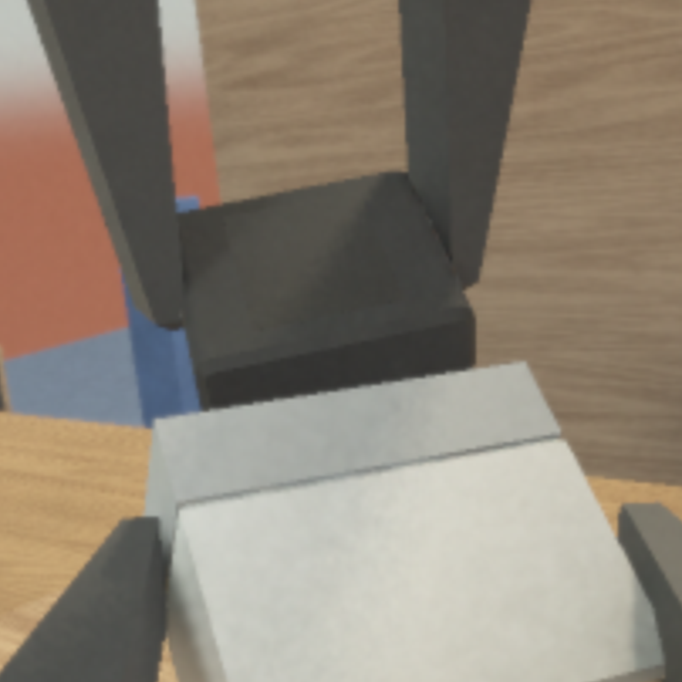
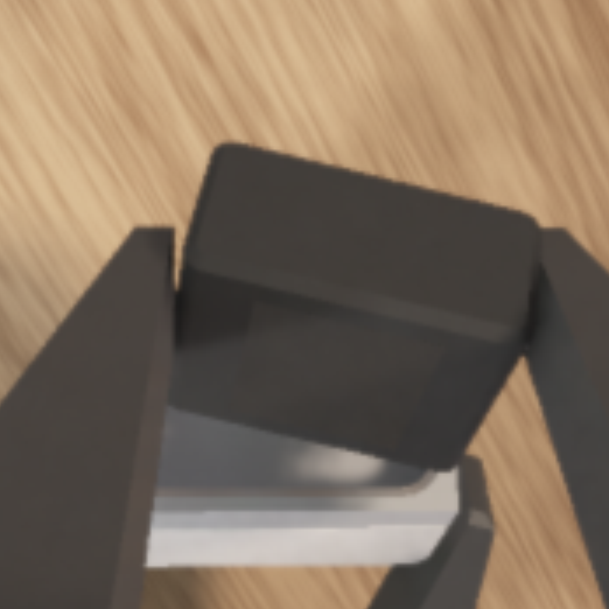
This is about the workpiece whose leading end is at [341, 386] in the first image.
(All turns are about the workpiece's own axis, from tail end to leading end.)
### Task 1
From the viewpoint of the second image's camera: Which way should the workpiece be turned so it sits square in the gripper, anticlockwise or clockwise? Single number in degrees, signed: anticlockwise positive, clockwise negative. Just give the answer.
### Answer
+11
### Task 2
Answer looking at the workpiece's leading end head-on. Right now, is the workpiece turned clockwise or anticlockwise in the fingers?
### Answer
anticlockwise
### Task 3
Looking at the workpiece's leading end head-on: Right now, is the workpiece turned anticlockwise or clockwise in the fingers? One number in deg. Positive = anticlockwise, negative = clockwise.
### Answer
+11
